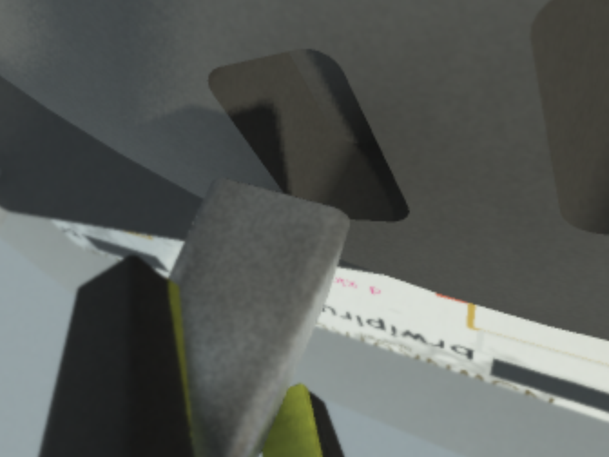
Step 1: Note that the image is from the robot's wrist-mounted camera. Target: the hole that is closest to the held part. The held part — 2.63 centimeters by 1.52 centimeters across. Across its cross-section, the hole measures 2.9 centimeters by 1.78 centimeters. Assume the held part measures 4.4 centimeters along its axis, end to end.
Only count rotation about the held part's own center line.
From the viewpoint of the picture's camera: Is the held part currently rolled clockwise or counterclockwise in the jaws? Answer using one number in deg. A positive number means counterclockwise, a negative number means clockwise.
-30.3
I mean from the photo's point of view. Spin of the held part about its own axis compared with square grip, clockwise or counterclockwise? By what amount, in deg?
30.3 degrees clockwise
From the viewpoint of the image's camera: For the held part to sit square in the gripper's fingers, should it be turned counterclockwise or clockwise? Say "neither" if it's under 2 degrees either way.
counterclockwise
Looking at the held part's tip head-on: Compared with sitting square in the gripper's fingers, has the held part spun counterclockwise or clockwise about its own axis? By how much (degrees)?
30.3 degrees counterclockwise
